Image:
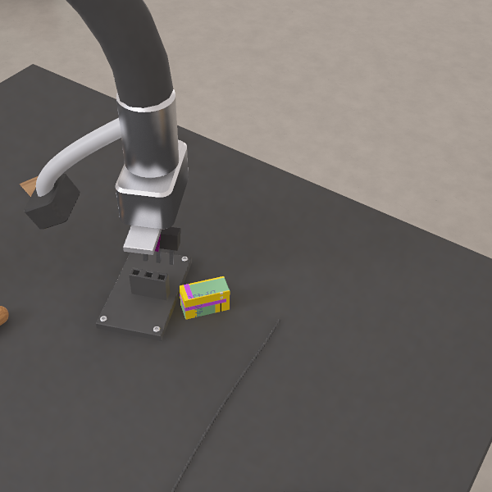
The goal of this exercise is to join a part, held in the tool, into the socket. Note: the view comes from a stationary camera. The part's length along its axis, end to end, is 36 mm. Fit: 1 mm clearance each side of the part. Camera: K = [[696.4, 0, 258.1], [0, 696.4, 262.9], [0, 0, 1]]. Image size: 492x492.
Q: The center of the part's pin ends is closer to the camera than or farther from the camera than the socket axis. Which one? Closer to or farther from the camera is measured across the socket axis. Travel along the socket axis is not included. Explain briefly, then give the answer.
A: Lower end at (158,261), socket at (148,274)
Gap along the axis ≈ 2.0 mm
Pushed straight in, it lands at (158,263)
Its miss has a component of 9.9 px farther from the camera
Scale that way ≈ 0.8 px/mm
Offset = 9.9 / 0.8 = 12.4 mm
Final answer: farther
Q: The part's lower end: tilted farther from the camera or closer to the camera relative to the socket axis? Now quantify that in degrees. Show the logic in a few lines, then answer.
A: If it were straight, the part would be seen about 44° from end-on
It's seen about 54° from end-on
Its rear end leans 54 - 44 = 10° farther from the camera, so its lower end points closer to the camera
Final answer: closer, 10 deg
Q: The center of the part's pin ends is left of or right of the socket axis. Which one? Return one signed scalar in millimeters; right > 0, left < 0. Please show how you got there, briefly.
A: Lower end at (158,261), socket at (148,274)
Gap along the axis ≈ 2.0 mm
Pushed straight in, it lands at (158,263)
Its miss has a component of 11.0 px right
Scale that way ≈ 1.12 px/mm
Offset = 11.0 / 1.12 = 9.8 mm
Final answer: +9.8
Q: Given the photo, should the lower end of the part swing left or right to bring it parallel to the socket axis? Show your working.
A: Lower end at (158,261)
10 mm back along its center line: (158,252)
If it were straight, that would be at (157,254)
The difference has a component of 0.8 px right
At about 1.12 px/mm, that's 0.8 / 1.12 = 0.7 mm
Its rear end leans asin(0.7 / 10) = 4° that way, so its lower end points left
Final answer: right
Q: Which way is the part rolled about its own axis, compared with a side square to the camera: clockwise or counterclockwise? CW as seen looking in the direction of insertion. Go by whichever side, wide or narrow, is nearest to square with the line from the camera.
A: clockwise
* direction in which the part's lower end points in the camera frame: [-0.08, 0.81, 0.59]
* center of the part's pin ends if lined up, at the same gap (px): (148,272)
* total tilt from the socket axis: 10 deg
